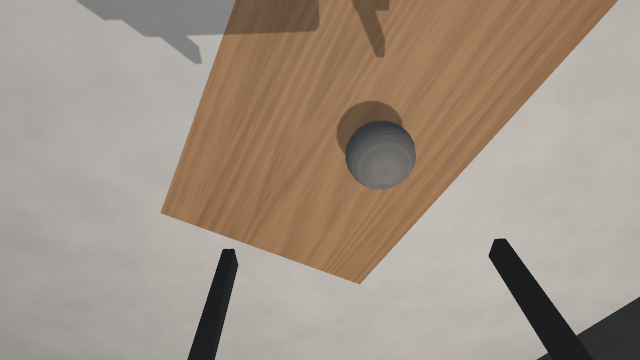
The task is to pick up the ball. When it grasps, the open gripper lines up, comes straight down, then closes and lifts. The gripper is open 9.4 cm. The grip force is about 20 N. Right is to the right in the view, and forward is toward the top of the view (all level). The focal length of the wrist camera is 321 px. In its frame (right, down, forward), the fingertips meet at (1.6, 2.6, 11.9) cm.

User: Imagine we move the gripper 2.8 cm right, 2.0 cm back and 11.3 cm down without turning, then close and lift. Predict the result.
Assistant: It's held firmly, and lifts cleanly.

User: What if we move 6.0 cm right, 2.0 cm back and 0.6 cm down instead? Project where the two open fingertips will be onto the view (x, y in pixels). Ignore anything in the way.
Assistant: (387, 277) and (608, 269)

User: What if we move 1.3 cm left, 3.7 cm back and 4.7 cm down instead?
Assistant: (238, 241) and (407, 234)

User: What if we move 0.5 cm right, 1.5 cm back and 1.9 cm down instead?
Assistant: (262, 248) and (472, 240)

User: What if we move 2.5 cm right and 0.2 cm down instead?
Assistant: (304, 249) and (551, 240)

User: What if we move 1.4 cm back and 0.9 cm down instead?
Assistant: (246, 262) and (469, 253)

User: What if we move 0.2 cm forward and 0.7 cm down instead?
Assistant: (240, 238) and (482, 229)

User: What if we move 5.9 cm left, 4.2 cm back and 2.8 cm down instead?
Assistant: (143, 274) and (326, 267)

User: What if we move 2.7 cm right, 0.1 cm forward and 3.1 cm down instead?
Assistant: (311, 203) and (518, 195)
